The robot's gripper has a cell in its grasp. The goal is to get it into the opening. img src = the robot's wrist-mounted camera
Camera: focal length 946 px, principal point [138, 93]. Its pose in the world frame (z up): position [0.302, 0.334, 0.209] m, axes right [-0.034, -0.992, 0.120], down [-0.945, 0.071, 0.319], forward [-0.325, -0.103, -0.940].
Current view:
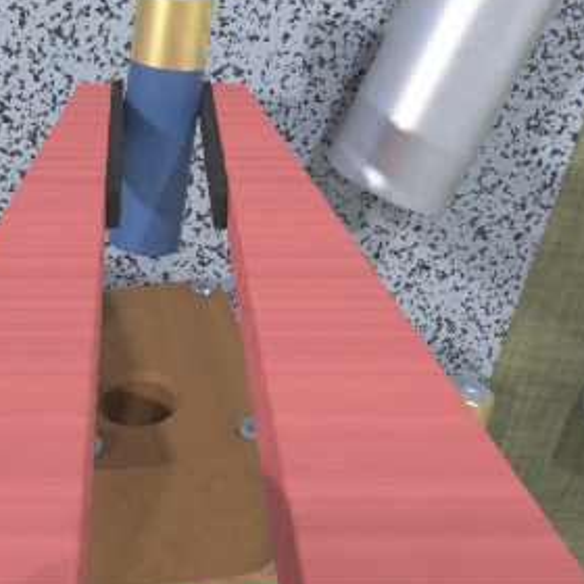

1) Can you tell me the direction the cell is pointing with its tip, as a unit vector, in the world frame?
[-0.98, 0.17, 0.07]
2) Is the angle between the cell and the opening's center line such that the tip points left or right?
left
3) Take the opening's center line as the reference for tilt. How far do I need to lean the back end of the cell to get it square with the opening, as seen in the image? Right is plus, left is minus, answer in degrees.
-9°
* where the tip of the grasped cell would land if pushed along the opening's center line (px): [148, 389]
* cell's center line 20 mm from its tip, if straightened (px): [140, 149]
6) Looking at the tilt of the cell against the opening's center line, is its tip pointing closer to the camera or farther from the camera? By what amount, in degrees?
5 degrees closer
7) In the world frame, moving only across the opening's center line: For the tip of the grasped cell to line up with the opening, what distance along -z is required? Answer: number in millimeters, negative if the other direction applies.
-2.1
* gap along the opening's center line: 34.2 mm
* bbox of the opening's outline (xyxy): [100, 374, 174, 421]
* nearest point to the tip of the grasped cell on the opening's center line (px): [131, 249]
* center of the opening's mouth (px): [137, 397]
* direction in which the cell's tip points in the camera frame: [-0.12, 0.96, 0.23]
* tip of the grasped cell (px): [143, 243]
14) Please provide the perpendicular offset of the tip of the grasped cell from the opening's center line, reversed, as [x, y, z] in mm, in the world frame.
[0.0, 2.6, 2.1]
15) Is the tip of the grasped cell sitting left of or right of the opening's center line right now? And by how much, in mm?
2.4 mm right
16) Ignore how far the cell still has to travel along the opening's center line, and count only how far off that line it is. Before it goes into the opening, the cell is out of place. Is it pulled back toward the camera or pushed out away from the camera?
Pushed out
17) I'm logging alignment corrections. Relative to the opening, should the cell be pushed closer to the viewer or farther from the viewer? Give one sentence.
It should be pushed closer to the viewer.
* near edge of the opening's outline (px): [138, 421]
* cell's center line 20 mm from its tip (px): [156, 146]
